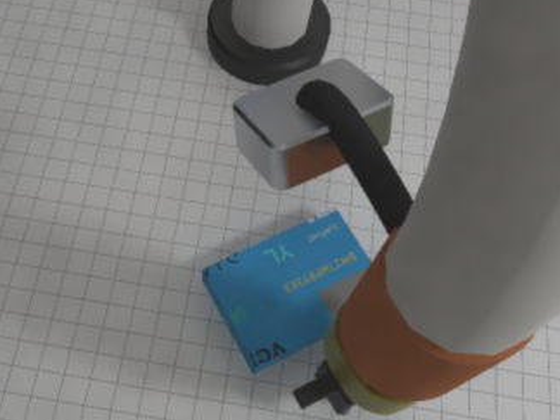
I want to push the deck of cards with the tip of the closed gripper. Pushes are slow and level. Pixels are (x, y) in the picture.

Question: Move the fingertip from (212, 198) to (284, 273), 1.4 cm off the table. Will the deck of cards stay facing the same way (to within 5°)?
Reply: Yes.
